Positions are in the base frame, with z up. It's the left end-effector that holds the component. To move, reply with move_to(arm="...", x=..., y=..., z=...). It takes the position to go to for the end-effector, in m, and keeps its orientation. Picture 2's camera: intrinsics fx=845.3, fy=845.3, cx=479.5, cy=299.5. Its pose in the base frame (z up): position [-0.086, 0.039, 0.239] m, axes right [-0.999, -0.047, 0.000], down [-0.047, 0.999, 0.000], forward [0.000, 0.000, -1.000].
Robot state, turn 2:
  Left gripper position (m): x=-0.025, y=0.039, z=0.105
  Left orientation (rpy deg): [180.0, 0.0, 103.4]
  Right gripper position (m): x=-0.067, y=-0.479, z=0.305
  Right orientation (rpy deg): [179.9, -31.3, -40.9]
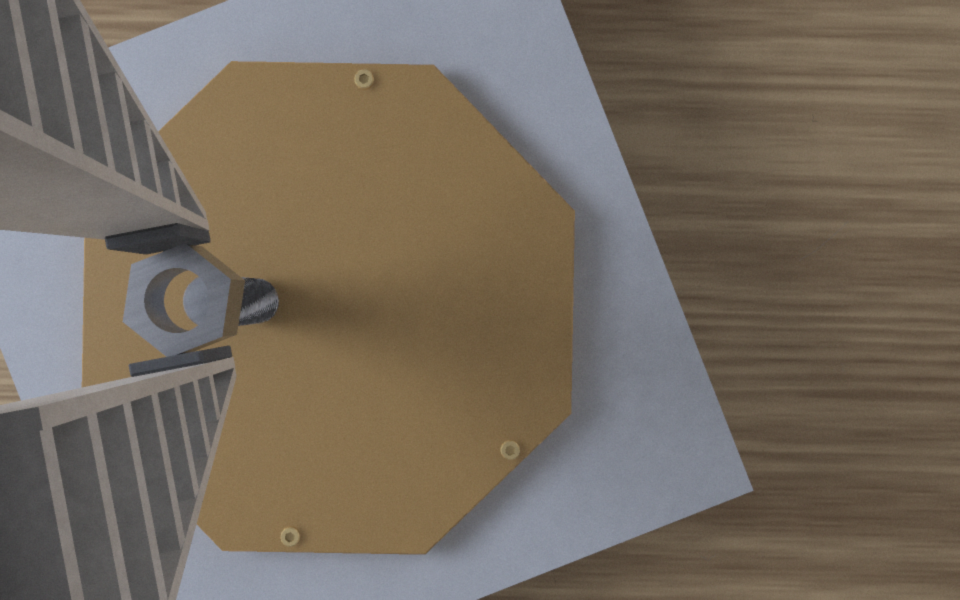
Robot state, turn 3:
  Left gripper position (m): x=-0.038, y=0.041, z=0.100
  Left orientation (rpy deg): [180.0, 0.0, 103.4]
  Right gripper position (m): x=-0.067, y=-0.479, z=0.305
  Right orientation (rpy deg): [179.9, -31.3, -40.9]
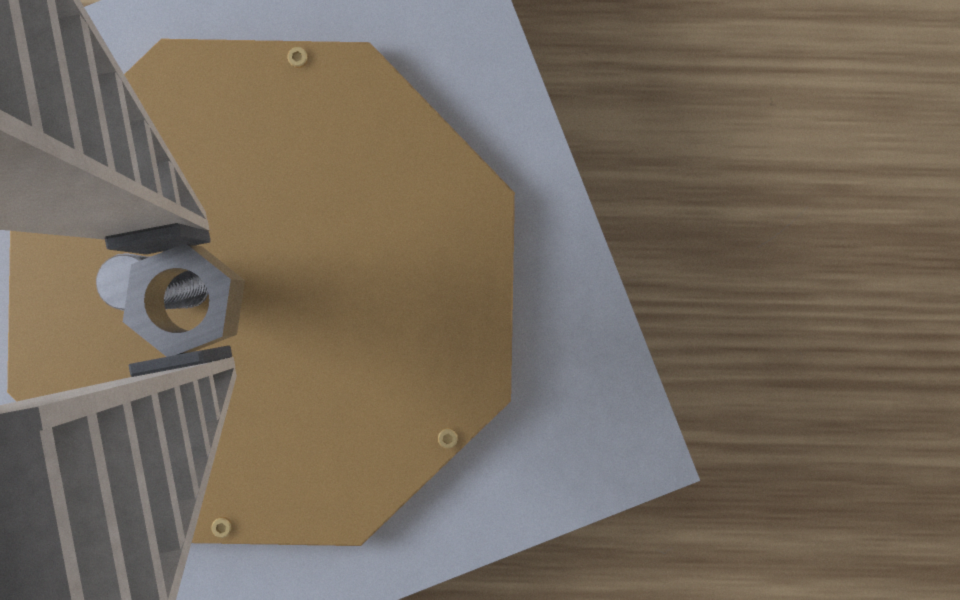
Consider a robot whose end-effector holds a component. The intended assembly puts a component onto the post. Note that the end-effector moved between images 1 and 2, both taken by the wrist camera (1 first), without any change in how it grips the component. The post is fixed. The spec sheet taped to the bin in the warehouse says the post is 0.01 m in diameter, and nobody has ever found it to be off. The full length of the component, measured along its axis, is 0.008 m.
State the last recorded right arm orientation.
[179.9, -31.3, -40.9]

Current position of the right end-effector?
x=-0.067, y=-0.479, z=0.305
